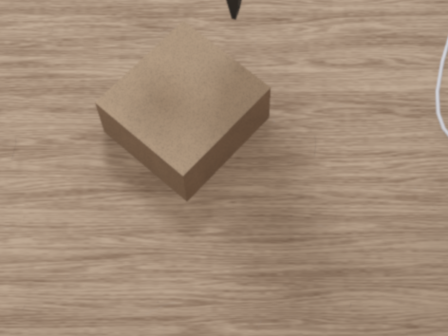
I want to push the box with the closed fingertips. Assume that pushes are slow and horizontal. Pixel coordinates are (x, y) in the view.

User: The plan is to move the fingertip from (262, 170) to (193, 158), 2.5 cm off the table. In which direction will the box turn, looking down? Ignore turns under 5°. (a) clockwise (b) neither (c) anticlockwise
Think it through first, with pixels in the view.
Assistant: In the view, it goes mostly left.
The center of mass is at (185, 110).
The push's line passes below the center of mass.
Pushing left, below the center of mass, turns it clockwise.
Answer: a
